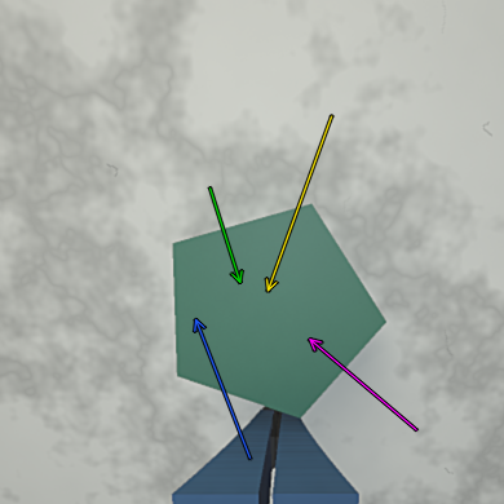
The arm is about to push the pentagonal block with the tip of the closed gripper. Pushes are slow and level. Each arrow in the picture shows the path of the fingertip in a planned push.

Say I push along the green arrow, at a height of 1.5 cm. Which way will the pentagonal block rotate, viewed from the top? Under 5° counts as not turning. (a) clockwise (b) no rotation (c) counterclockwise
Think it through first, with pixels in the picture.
The push goes from [210, 187] to [240, 282].
In the picture, it goes mostly down.
The center of mass is at [274, 300]. Projected to the push's height, it's at [275, 296].
The push's line passes left of the center of mass.
Pushing down, left of the center of mass, turns it counterclockwise.
Answer: c
